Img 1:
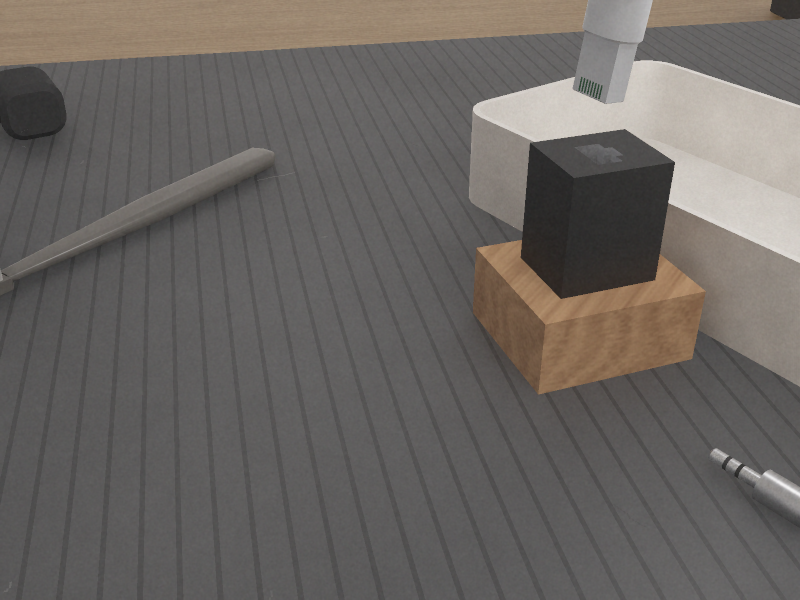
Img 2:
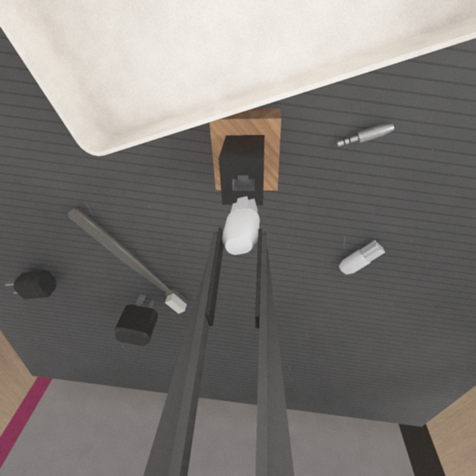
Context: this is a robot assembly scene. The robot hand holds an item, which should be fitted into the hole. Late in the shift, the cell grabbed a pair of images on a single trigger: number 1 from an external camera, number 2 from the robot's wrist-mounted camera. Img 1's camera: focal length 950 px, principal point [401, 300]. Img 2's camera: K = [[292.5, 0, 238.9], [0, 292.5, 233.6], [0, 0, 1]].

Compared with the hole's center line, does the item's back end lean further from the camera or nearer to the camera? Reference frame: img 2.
Nearer
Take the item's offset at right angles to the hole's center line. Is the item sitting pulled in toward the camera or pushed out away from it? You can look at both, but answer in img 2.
Pushed out away from the camera, 3.3 mm.
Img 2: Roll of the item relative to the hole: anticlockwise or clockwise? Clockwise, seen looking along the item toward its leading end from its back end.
Anticlockwise
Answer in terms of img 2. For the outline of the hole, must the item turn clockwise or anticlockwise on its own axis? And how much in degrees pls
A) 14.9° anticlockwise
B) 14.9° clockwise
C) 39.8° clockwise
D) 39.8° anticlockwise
B
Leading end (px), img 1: [597, 96]
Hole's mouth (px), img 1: [598, 154]
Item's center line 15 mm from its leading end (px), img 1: [611, 36]
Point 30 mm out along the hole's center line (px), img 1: [612, 40]
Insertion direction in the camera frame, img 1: [0.00, 0.85, 0.53]
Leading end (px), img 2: [245, 206]
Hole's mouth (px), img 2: [243, 185]
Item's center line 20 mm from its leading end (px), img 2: [242, 224]
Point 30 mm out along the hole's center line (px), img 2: [239, 214]
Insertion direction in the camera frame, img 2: [0.08, -0.61, 0.79]
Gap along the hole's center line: 16.9 mm
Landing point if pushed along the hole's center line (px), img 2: [247, 190]
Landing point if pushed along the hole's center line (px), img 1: [590, 158]
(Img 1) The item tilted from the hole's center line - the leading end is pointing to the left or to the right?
Left
